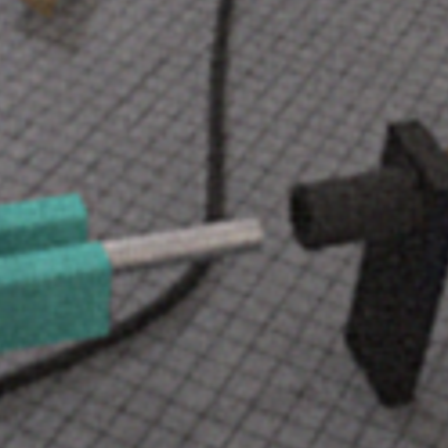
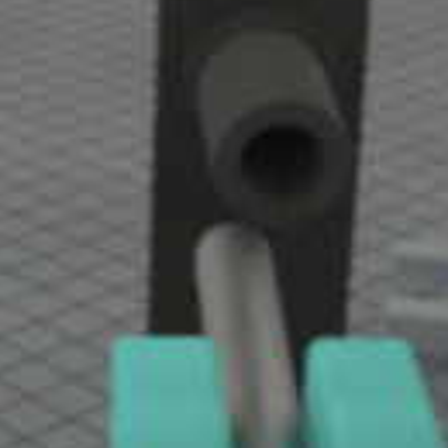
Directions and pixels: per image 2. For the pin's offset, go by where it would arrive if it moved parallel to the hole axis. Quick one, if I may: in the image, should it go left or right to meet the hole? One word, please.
right
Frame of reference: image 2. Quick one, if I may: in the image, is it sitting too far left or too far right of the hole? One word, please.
left
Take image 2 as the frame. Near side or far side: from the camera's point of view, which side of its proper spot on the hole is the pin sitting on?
Far side
